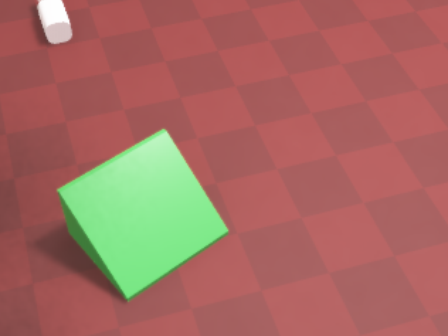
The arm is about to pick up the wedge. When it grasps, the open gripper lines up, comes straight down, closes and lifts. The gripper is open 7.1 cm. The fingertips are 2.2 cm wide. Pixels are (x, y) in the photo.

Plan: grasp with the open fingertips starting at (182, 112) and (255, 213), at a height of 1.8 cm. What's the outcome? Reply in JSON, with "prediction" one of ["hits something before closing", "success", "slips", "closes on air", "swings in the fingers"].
{"prediction": "closes on air"}
